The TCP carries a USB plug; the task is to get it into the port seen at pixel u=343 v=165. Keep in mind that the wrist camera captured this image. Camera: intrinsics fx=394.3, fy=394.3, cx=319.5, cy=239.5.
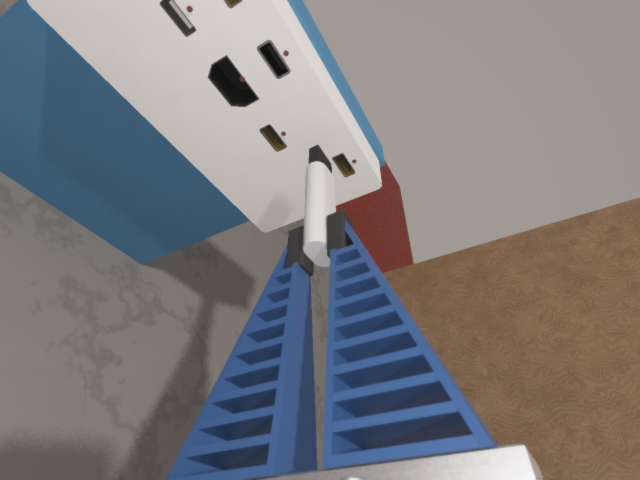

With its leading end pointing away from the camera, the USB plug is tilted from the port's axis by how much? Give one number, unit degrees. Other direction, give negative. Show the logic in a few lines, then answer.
If it were straight, the USB plug would be seen about 38° from end-on
It's seen about 36° from end-on
Its tail end leans 38 - 36 = 2° nearer to the camera, so its leading end points further from the camera
Final answer: 2

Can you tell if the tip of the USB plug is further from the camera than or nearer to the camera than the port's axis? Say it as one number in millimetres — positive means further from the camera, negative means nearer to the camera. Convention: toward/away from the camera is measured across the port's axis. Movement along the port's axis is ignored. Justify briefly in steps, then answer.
Leading end at [320, 156], port at [343, 165]
Gap along the axis ≈ 7.3 mm
Pushed straight in, it lands at [320, 145]
Its miss has a component of 19.9 px nearer to the camera
Scale that way ≈ 1.8 px/mm
Offset = 19.9 / 1.8 = 11.1 mm
Final answer: -11.1

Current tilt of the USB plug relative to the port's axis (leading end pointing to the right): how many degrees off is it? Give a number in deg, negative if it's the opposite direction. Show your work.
Leading end at [320, 156]
50 mm back along its center line: [320, 245]
If it were straight, that would be at [318, 248]
The difference has a component of 2.8 px to the right
At about 2.92 px/mm, that's 2.8 / 2.92 = 1.0 mm
Its tail end leans asin(1.0 / 50) = 1° that way, so its leading end points to the left
Final answer: -1

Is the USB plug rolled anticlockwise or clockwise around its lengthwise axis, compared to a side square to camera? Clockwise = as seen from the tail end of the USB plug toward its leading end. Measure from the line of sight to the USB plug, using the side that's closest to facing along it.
Anticlockwise

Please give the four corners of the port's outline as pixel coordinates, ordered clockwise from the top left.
[332, 158], [342, 153], [354, 172], [345, 176]

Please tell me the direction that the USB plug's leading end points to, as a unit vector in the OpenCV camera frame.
[0.00, -0.75, 0.66]

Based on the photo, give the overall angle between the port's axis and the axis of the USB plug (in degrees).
2°
